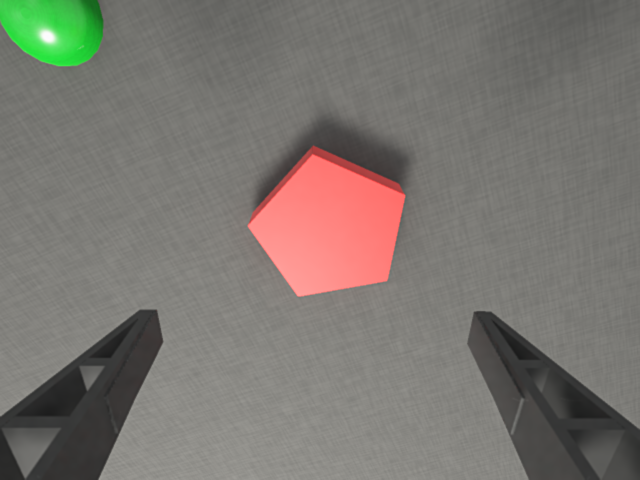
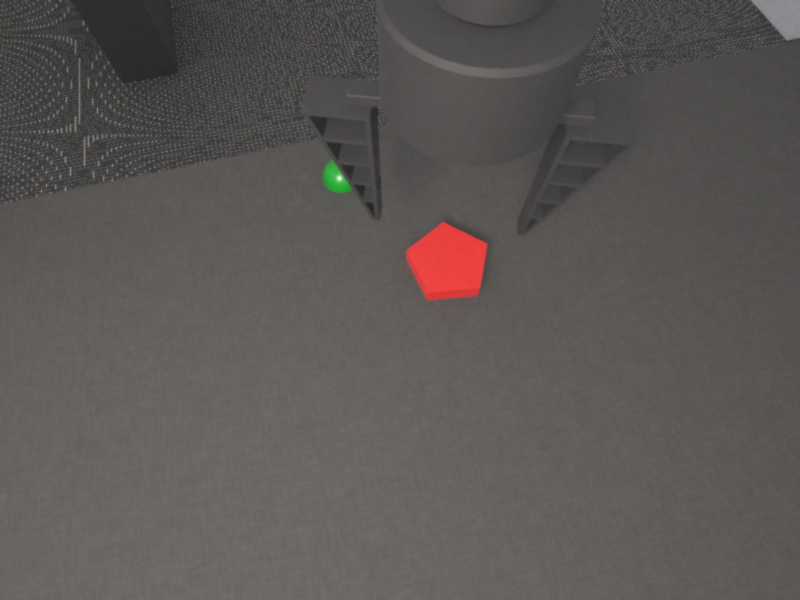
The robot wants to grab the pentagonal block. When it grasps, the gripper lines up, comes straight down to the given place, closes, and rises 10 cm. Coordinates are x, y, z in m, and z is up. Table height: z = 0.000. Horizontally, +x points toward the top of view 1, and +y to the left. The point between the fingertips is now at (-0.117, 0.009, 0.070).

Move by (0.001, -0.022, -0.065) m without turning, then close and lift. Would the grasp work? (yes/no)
no

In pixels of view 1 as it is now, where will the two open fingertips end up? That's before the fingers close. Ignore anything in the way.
(263, 228) and (472, 230)

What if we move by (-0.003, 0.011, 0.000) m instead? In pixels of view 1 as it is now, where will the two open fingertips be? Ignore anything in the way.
(126, 335) and (432, 336)

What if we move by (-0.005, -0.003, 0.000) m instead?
(174, 340) and (478, 341)

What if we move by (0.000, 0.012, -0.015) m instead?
(140, 296) and (419, 297)
